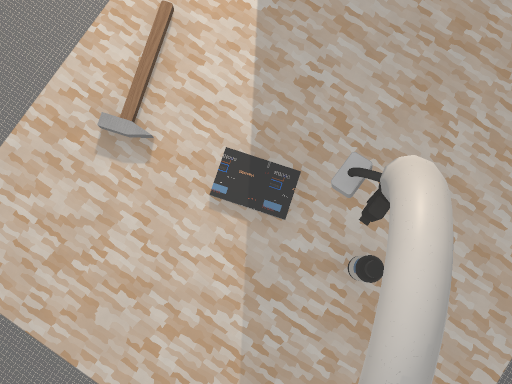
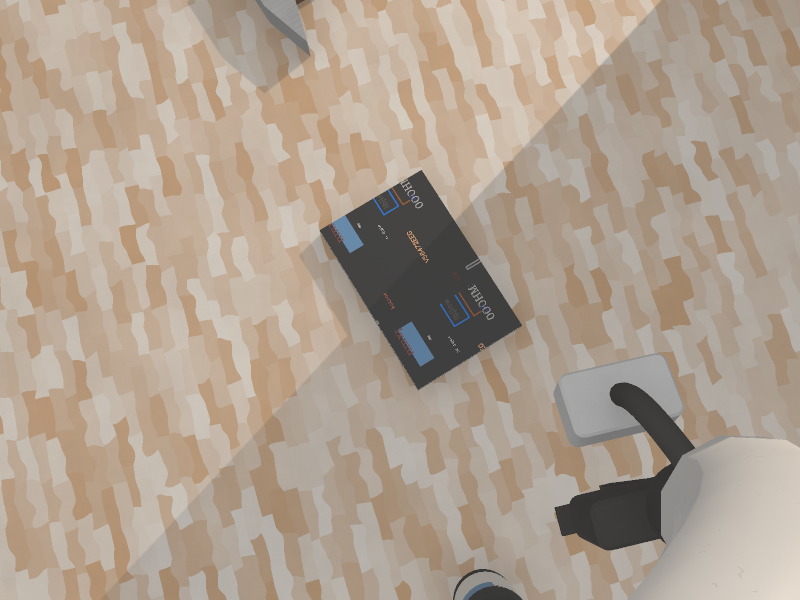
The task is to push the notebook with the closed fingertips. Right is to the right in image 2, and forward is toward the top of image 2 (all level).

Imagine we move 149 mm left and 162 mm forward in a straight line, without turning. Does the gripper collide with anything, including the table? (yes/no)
no
